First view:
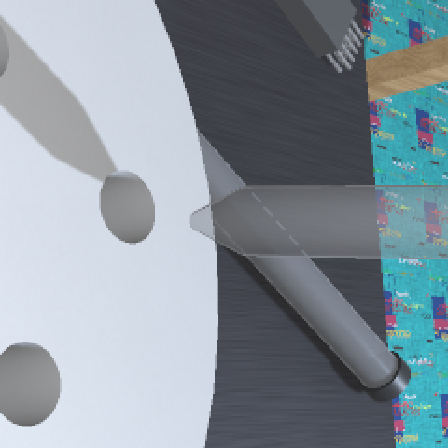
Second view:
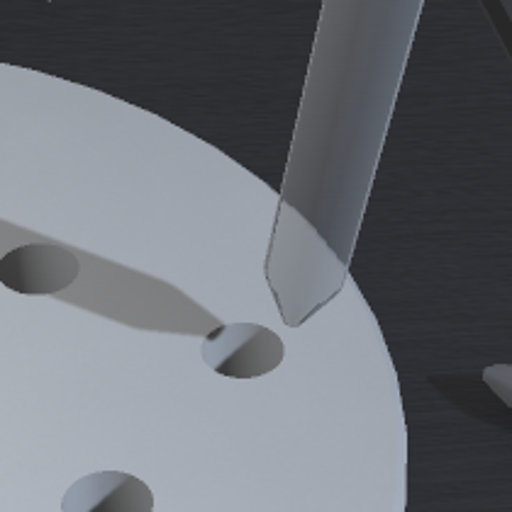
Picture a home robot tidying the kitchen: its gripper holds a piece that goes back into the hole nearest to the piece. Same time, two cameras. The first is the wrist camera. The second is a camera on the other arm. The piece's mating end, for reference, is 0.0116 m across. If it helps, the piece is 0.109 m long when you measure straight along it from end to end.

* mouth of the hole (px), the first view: x=128, y=206
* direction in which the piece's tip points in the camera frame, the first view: [-0.92, -0.01, 0.39]
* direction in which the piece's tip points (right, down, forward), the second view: [-0.23, 0.55, 0.80]

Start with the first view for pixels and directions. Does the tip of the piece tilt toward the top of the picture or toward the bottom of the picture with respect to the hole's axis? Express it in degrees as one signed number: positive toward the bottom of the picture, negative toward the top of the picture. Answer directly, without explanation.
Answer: -10.9

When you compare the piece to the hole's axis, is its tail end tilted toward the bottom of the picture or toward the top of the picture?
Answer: down

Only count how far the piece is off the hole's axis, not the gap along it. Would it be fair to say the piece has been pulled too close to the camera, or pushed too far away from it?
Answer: pushed

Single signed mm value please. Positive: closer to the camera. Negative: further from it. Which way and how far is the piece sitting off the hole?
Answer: -5.9
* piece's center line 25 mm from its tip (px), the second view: x=322, y=201
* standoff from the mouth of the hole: 8.1 mm
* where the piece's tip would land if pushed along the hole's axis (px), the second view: x=291, y=360
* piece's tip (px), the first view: x=194, y=220
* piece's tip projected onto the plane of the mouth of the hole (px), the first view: x=159, y=228

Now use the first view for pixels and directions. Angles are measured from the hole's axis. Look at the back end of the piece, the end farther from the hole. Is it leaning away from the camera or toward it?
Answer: Away

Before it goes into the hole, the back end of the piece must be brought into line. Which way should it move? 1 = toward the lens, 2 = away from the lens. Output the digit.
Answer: 1
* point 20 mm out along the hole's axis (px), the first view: x=218, y=184
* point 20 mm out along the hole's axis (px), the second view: x=241, y=245
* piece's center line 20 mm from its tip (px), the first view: x=296, y=221
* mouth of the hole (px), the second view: x=242, y=350
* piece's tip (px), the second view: x=292, y=319

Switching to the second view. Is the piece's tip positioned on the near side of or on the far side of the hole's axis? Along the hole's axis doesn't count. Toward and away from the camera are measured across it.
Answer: near side

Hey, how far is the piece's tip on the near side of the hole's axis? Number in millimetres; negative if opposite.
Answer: 2.2

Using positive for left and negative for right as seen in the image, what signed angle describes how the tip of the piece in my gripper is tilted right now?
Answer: 8.5°
